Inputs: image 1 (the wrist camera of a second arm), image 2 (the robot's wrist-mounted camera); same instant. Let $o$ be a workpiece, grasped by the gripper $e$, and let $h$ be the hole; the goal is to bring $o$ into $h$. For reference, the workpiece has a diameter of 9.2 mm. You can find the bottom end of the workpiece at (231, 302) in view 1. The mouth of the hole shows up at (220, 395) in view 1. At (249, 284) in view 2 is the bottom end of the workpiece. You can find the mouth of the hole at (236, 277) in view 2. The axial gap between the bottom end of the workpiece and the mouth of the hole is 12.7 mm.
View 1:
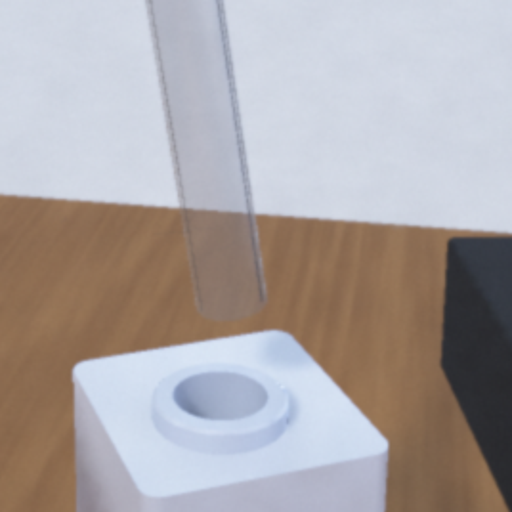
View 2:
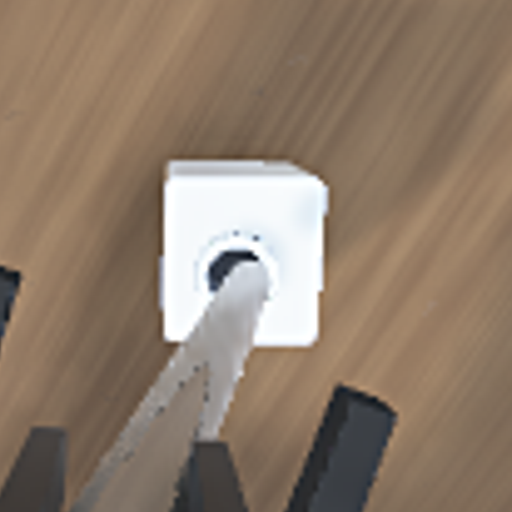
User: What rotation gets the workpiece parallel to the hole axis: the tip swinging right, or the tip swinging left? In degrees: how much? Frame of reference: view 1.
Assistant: left, 9°

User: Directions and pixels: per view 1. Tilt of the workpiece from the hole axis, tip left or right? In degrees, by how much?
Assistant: right, 9°
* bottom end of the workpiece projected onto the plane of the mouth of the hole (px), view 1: (230, 390)
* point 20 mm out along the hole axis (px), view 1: (222, 254)

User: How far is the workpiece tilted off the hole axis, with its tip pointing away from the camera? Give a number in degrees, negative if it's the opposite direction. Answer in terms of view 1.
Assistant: 3

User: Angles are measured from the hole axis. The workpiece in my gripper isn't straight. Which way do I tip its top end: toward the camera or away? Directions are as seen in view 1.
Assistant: Away from the camera.
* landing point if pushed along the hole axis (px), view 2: (244, 274)
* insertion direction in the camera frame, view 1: [0.00, 0.96, 0.29]
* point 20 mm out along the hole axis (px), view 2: (243, 294)

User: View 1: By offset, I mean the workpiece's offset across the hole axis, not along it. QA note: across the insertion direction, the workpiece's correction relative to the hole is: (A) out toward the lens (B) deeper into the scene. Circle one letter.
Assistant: A

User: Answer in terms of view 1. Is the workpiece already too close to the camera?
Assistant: No
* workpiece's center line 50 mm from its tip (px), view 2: (223, 334)
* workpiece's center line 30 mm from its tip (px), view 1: (197, 86)

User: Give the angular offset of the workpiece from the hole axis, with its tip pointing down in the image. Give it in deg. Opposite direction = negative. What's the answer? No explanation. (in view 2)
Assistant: 1
